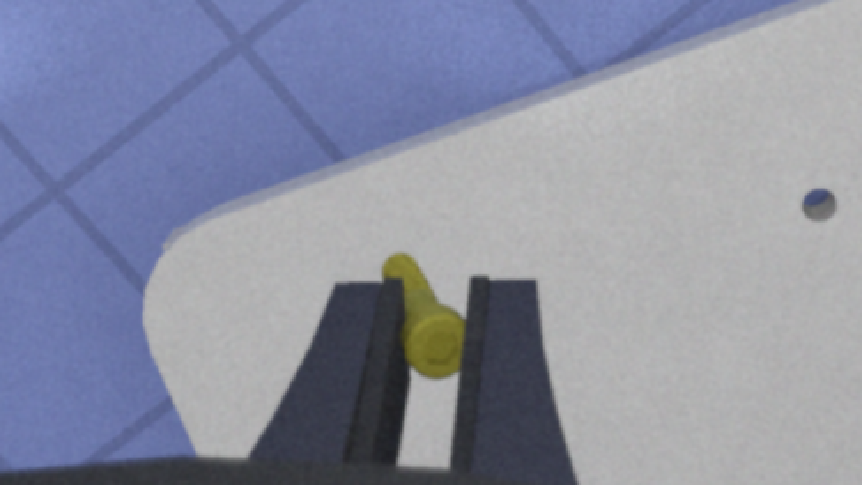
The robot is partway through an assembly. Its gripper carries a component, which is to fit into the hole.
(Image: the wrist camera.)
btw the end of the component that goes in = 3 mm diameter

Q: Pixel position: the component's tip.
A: x=399, y=270
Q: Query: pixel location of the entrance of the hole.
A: x=819, y=205
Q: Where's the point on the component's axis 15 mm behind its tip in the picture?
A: x=435, y=339
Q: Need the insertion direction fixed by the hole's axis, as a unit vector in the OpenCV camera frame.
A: [-0.02, -0.21, 0.98]
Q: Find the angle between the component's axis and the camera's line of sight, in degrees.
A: 21°
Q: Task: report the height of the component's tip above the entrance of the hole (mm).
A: 31.9 mm
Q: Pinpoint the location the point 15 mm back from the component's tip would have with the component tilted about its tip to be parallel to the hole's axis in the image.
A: x=373, y=350
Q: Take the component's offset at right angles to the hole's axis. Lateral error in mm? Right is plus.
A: -36.7 mm
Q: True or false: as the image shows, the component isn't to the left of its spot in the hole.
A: False
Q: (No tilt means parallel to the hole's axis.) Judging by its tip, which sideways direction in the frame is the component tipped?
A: Left
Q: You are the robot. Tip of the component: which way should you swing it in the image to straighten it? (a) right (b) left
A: a
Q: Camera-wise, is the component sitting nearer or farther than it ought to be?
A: nearer
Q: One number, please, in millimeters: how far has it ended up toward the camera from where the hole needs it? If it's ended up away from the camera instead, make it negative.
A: +8.9 mm
